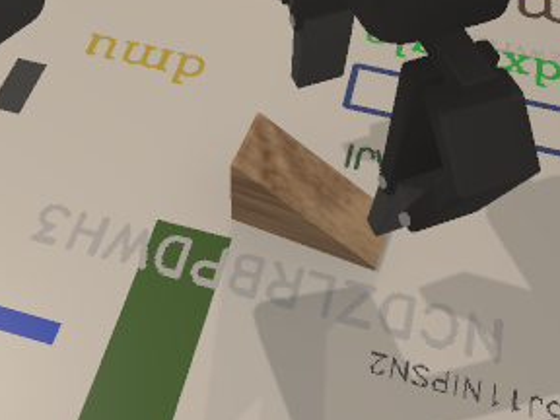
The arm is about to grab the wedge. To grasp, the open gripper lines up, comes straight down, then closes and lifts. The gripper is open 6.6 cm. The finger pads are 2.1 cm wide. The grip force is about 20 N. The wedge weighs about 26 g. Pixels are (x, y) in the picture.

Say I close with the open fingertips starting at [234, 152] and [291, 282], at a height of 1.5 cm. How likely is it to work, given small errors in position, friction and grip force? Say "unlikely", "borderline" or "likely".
borderline
